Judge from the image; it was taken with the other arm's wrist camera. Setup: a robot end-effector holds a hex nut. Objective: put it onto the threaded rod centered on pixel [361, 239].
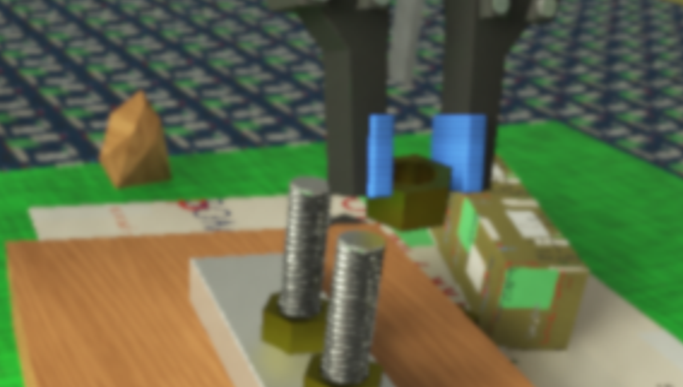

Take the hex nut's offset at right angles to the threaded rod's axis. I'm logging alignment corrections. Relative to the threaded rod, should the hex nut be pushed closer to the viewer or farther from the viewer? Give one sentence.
It should be pushed closer to the viewer.

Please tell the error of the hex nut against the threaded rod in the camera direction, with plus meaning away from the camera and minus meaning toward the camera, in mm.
+15.5 mm

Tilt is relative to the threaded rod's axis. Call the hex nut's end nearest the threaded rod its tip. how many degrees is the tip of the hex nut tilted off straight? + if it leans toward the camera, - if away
-6°

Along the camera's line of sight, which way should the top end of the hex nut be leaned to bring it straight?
Away from the camera

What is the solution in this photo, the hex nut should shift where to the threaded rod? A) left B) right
A

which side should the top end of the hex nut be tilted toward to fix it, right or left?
right
